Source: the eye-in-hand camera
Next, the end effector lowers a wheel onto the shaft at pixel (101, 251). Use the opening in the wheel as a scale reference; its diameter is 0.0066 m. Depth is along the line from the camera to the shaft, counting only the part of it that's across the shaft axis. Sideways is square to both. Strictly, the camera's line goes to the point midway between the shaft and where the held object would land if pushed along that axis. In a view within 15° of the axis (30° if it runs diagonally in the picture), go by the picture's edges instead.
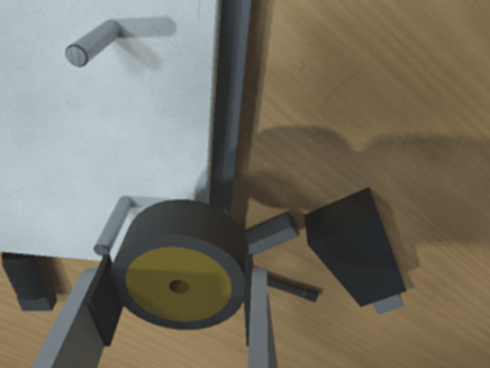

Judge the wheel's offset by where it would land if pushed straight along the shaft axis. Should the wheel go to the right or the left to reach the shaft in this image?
The left
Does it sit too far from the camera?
No.
